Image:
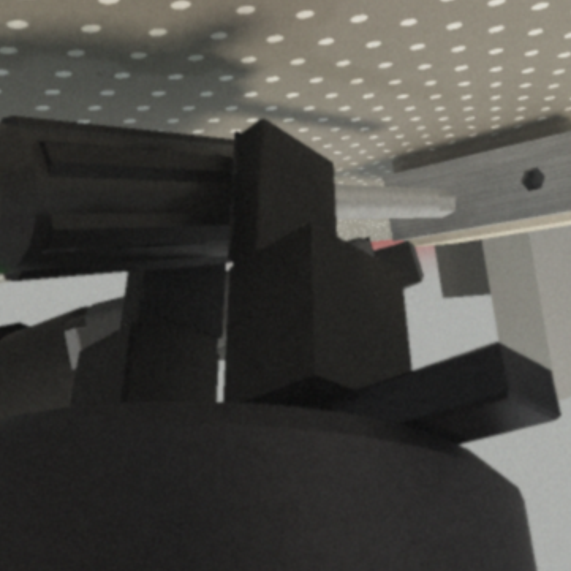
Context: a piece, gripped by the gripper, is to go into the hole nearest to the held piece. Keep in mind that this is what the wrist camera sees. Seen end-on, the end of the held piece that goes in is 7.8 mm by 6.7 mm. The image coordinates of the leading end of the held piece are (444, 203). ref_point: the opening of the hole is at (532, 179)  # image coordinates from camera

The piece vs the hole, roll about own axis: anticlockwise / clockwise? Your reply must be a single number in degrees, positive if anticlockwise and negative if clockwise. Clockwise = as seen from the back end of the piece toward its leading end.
14
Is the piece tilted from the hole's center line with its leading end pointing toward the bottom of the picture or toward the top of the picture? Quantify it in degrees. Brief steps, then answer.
Leading end at (444, 203)
50 mm back along its center line: (340, 202)
If it were straight, that would be at (339, 202)
The difference has a component of 0.9 px toward the top of the picture
At about 4.51 px/mm, that's 0.9 / 4.51 = 0.2 mm
Its back end leans asin(0.2 / 50) = 0° that way
Final answer: 0°
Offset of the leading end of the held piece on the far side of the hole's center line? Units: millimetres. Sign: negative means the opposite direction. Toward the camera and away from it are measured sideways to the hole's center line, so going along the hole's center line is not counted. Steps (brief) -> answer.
Leading end at (444, 203), hole at (532, 179)
Gap along the axis ≈ 56.2 mm
Pushed straight in, it lands at (523, 203)
Its miss has a component of 8.3 px further from the camera
Scale that way ≈ 2.94 px/mm
Offset = 8.3 / 2.94 = 2.8 mm
Final answer: 2.8
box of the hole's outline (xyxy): [521, 167, 544, 190]
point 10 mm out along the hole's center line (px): (521, 178)
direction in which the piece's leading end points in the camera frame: [0.64, -0.01, 0.77]
